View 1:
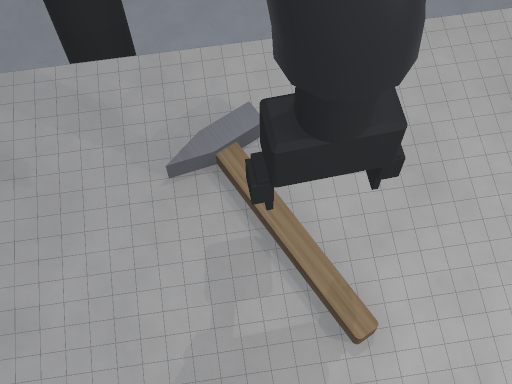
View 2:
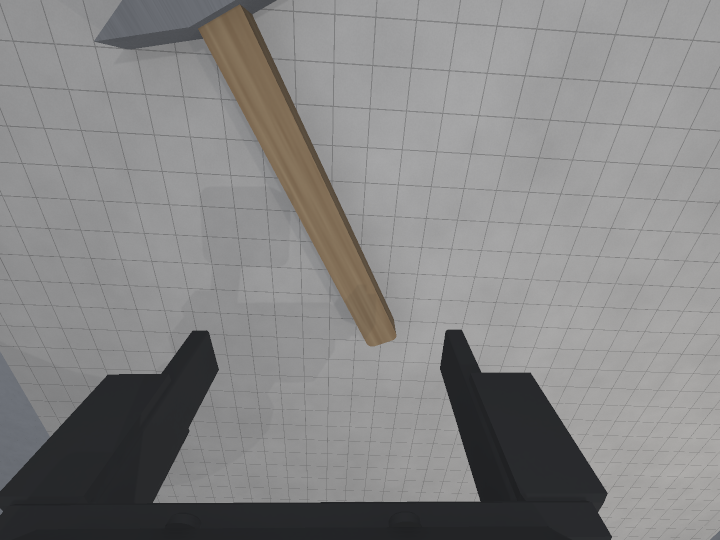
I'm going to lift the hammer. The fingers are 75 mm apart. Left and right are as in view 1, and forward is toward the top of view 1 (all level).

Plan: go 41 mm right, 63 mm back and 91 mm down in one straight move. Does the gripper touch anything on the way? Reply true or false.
false
